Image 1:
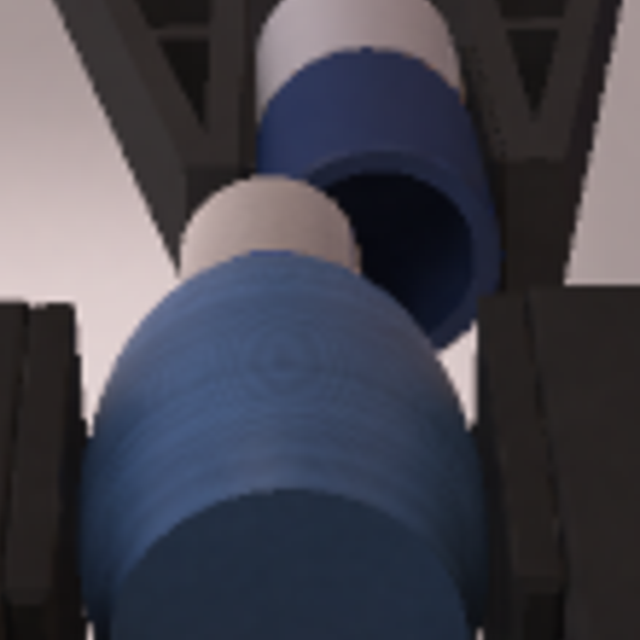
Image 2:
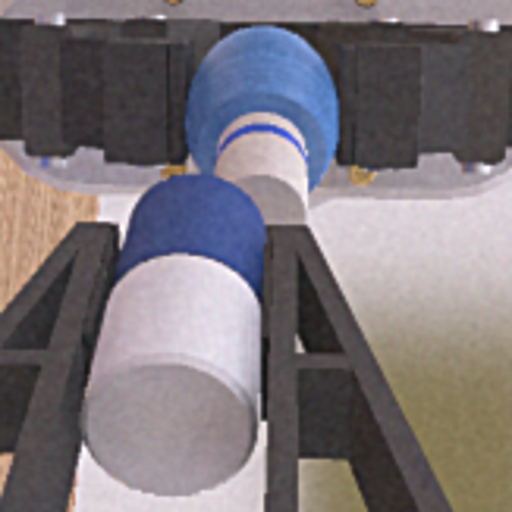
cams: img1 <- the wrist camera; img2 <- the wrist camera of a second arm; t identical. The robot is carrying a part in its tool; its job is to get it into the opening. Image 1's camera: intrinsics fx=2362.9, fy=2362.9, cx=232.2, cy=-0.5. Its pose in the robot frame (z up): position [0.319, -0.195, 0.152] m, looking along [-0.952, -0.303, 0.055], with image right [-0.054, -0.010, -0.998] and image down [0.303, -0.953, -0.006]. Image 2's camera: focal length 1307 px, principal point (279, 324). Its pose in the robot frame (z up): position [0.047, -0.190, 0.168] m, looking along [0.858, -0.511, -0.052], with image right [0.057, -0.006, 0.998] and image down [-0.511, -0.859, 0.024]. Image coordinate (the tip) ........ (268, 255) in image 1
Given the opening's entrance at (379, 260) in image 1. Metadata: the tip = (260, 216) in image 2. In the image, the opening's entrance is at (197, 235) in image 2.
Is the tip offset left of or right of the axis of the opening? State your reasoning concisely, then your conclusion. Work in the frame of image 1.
Tip at (268, 255), opening at (379, 260)
Gap along the axis ≈ 2.1 mm
Pushed straight in, it lands at (268, 242)
Its miss has a component of 109.7 px left
Scale that way ≈ 15.57 px/mm
Offset = 109.7 / 15.57 = 7.0 mm
=> Left
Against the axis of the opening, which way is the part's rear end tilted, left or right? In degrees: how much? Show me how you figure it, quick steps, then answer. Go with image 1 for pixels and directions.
Tip at (268, 255)
30 mm back along its center line: (280, 492)
If it were straight, that would be at (272, 493)
The difference has a component of 8.1 px right
At about 19.51 px/mm, that's 8.1 / 19.51 = 0.4 mm
Its rear end leans asin(0.4 / 30) = 1° that way, so its tip points left
=> Right, 1°
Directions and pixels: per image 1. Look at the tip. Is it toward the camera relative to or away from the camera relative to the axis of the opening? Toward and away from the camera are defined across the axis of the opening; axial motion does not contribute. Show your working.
Image 1: tip at (268, 255), opening at (379, 260)
Image 2: tip at (260, 216), opening at (197, 235)
Let g be the gap along the axis, d the offset away from image 1's camera, and s the offset to the right in image 1
s ≈ -7.0 mm
In image 1 it looks -1.1 mm out along the axis: 0.41 g + 0.91 d + 0.05 s = -1.1
In image 2 it looks 3.1 mm out along the axis: 0.46 g - 0.89 d - 0.09 s = 3.1
Solving: g = 2.0 mm, d = -1.7 mm
=> Toward
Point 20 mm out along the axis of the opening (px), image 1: (398, 405)
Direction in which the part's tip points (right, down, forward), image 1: [-0.01, -0.30, 0.95]
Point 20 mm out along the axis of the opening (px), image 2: (207, 164)
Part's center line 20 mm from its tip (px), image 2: (261, 148)
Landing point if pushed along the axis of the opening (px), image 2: (259, 224)
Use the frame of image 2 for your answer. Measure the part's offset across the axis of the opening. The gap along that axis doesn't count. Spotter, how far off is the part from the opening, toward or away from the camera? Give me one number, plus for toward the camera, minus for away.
+2.1 mm
